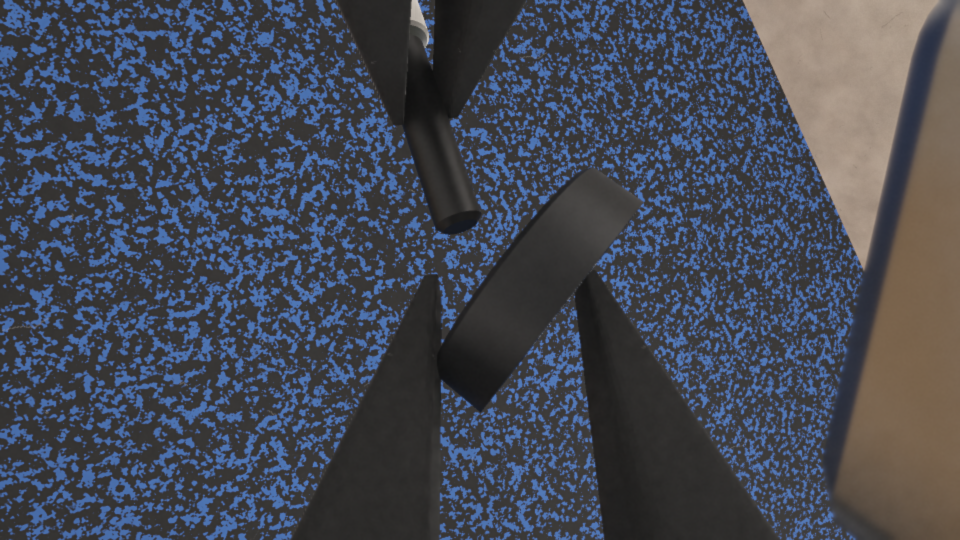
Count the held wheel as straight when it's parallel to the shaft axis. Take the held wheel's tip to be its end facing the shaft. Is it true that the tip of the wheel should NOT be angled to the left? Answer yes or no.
yes
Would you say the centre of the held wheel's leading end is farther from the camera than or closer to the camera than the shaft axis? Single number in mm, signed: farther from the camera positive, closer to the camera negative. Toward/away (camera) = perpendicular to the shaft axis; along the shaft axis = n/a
-2.8
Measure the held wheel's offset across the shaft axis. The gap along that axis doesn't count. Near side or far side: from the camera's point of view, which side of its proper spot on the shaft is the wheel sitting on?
Near side
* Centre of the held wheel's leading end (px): (513, 271)
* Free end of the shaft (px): (460, 227)
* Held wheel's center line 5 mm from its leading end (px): (537, 290)
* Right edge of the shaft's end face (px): (477, 221)
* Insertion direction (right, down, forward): [-0.31, -0.92, 0.22]
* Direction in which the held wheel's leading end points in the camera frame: [-0.78, -0.60, 0.17]
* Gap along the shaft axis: 11.0 mm
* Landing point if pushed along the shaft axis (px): (492, 210)
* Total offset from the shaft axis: 6.6 mm
